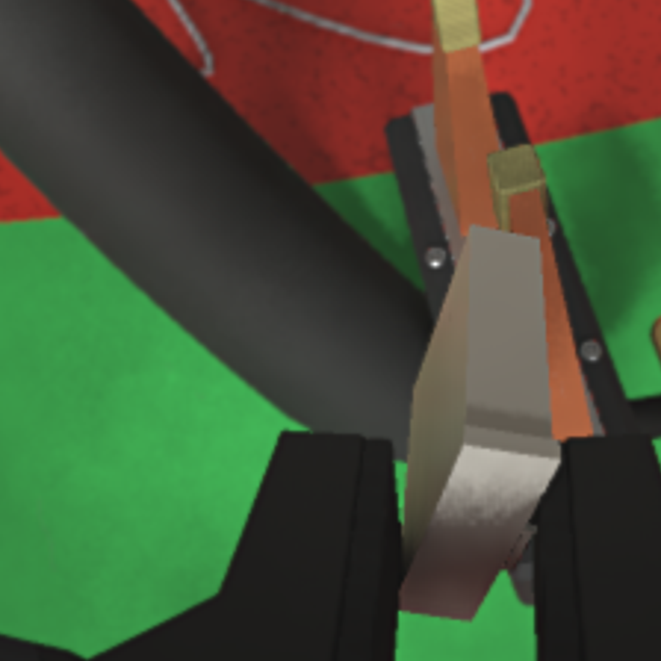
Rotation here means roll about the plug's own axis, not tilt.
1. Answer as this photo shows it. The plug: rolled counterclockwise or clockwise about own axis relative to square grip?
clockwise

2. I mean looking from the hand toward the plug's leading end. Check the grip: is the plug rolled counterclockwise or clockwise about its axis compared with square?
clockwise
